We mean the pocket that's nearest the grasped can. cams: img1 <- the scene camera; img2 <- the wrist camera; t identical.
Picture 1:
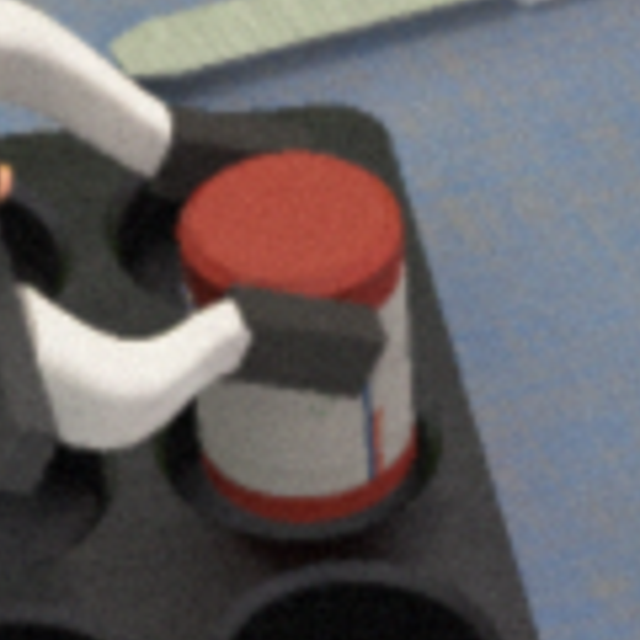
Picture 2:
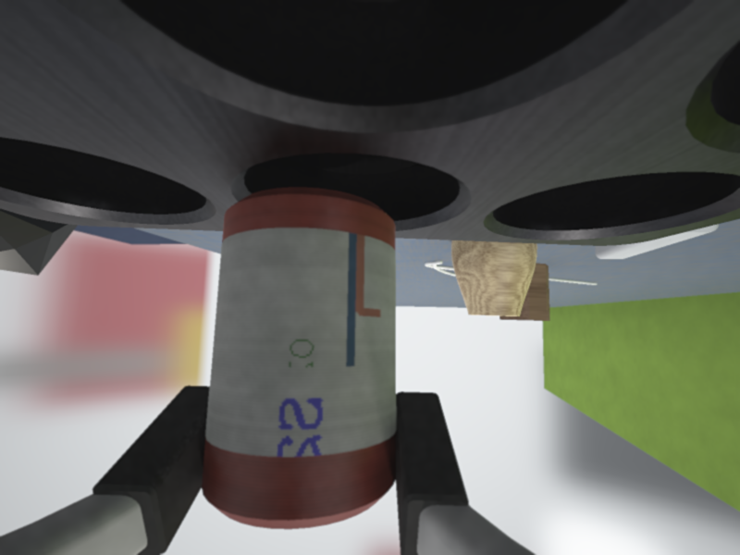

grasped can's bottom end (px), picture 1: (309, 457)
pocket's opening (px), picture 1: (297, 435)
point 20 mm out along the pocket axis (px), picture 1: (297, 337)
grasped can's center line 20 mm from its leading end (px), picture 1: (301, 359)
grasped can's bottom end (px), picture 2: (313, 217)
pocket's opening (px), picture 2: (353, 205)
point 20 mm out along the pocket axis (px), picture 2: (349, 309)
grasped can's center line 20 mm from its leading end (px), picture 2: (309, 321)
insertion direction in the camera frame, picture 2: [0.03, -0.99, 0.11]
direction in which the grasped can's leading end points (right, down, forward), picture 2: [0.01, -0.99, 0.17]
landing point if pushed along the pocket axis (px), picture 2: (313, 204)
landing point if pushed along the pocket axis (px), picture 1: (308, 469)
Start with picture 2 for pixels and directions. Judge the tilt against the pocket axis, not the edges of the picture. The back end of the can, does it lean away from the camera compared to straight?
No
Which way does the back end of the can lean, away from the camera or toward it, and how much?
Toward the camera, 4 degrees.
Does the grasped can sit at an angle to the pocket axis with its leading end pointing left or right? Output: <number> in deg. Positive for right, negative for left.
-1
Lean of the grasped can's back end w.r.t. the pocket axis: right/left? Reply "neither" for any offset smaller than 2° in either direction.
neither
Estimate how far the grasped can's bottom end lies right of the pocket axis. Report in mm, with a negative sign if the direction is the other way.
-8
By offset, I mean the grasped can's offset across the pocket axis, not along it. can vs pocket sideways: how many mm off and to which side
8 mm, left
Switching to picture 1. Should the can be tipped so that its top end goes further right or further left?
right
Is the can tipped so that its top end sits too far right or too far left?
left
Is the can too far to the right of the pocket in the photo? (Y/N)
Y
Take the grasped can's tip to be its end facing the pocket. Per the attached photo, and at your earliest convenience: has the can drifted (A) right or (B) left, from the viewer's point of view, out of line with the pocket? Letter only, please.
A
